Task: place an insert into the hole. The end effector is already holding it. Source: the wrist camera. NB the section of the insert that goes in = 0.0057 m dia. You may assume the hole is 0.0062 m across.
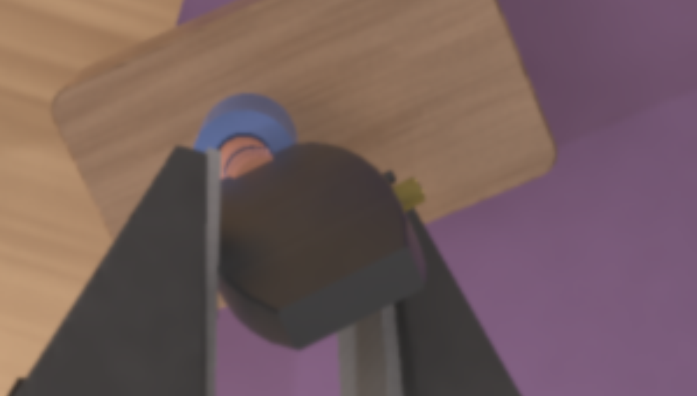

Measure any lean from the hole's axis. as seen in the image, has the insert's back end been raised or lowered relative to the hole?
it's been raised.
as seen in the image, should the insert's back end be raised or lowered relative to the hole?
it should be lowered.
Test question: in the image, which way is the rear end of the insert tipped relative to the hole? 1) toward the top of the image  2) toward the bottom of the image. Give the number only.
1
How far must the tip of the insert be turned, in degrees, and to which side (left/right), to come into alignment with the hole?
12.0 degrees, right
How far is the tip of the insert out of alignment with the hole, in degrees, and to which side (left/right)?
12.0 degrees, left
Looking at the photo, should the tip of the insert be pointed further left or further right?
It should be pointed further right.
